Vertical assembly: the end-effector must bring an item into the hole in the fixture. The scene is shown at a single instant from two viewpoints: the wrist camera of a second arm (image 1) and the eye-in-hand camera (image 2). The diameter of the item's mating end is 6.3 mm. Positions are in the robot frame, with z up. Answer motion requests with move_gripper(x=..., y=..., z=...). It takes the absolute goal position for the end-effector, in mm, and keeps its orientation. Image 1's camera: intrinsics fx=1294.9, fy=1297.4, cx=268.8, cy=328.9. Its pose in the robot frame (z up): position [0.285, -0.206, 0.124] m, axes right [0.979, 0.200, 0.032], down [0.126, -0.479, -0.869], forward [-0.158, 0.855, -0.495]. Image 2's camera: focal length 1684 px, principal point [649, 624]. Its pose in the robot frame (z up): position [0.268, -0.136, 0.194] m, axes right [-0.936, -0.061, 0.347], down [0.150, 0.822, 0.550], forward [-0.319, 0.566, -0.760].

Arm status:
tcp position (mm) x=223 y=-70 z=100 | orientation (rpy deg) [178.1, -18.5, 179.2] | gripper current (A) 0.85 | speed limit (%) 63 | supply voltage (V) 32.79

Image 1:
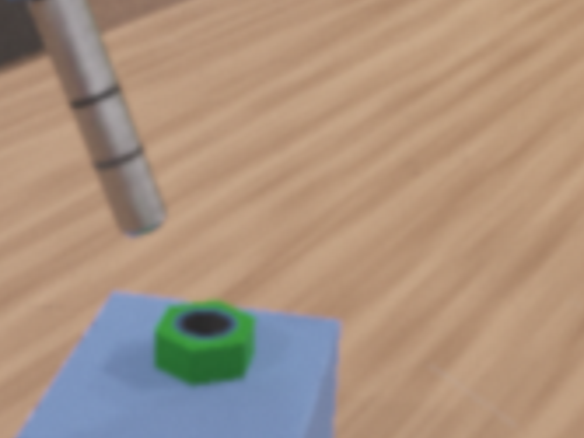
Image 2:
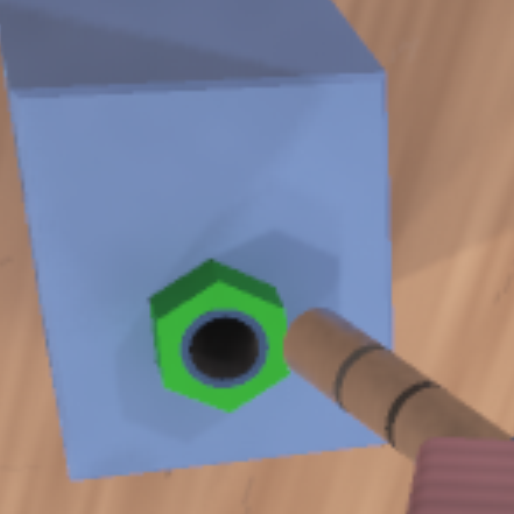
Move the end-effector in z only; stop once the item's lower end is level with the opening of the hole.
move_gripper(x=223, y=-70, z=83)
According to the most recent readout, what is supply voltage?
32.79 V
